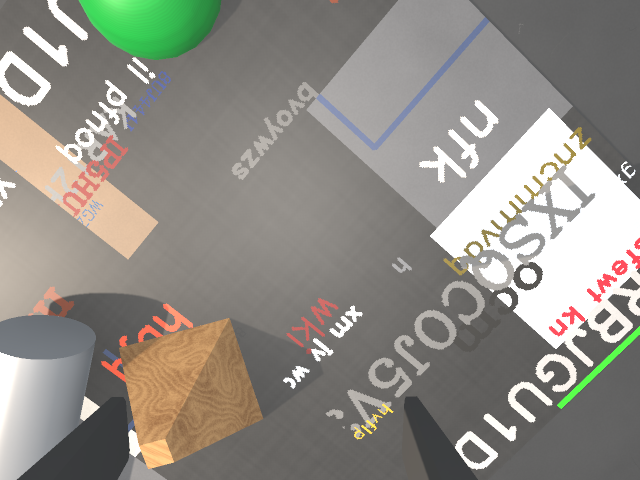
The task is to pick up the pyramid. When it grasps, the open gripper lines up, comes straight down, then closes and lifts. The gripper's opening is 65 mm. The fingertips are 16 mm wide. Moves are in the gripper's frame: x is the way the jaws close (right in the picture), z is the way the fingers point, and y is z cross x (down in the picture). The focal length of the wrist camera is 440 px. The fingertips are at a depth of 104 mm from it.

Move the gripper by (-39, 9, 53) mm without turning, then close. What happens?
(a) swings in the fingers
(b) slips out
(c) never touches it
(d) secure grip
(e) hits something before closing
c
